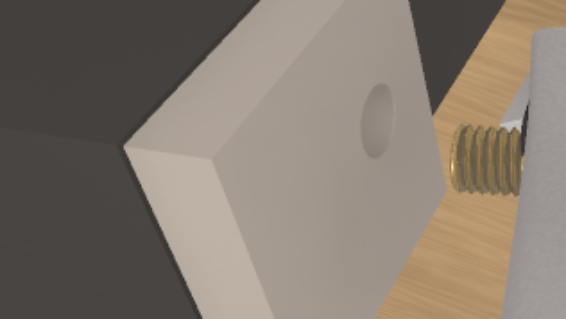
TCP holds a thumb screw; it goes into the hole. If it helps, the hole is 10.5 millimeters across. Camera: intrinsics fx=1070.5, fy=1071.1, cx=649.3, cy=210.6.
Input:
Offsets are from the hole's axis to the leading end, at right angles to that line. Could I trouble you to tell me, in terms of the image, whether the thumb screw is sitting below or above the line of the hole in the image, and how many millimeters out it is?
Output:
Below, 3.6 mm
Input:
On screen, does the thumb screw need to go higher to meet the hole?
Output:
Yes
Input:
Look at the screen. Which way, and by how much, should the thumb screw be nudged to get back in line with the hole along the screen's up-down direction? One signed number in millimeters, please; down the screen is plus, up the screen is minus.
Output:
-3.6 mm
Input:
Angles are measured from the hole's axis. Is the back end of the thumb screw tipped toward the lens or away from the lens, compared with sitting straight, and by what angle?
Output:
Away from the lens, 6.5°
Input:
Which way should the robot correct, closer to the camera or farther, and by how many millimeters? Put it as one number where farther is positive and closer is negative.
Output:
-5.1 mm
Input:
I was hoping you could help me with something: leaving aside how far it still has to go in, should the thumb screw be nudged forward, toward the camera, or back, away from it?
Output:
forward
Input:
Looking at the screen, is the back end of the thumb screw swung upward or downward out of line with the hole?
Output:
upward
